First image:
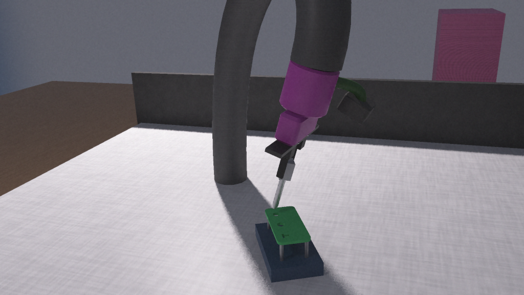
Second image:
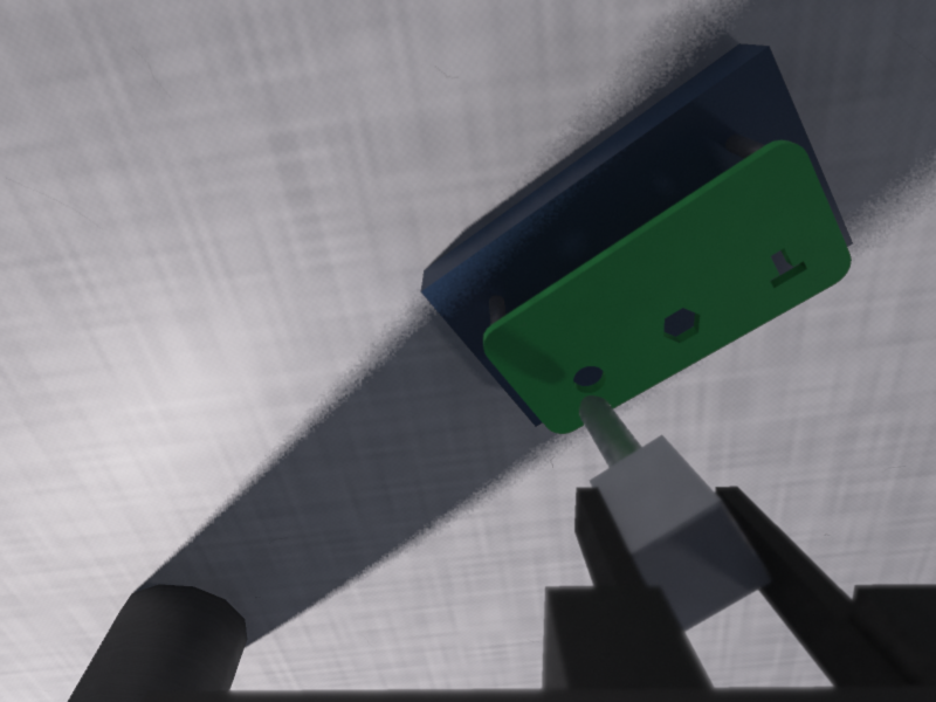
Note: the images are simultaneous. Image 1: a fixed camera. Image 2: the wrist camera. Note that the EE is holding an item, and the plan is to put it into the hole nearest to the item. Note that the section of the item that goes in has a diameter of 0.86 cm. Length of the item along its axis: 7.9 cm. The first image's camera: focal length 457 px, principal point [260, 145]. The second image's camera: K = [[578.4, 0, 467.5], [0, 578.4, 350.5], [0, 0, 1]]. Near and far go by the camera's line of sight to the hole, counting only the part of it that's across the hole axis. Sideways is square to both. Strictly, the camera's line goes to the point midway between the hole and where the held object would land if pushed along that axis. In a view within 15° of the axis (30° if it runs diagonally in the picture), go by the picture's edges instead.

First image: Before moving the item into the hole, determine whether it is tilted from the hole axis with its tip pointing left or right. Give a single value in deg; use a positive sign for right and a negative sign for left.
-15

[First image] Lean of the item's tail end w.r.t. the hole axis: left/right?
Right

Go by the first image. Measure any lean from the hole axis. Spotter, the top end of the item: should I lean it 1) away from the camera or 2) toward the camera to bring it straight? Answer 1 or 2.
1

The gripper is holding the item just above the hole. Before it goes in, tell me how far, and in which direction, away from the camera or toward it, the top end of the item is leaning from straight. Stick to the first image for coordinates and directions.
7 degrees, toward the camera

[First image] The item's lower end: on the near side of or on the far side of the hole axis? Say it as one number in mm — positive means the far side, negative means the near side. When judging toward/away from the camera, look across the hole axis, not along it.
2

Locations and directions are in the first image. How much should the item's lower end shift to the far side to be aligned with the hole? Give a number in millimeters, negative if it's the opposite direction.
-2
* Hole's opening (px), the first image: [276, 214]
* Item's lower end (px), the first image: [274, 207]
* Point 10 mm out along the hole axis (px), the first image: [276, 207]
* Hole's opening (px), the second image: [589, 379]
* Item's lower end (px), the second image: [590, 405]
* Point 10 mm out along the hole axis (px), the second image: [596, 398]
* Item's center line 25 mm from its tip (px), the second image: [612, 438]
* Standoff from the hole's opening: 9 mm
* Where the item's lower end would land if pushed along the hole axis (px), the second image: [584, 388]
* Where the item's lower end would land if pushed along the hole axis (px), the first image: [274, 213]

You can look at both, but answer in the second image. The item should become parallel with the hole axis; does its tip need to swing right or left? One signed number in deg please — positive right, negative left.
6

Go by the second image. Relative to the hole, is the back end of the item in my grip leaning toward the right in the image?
Yes
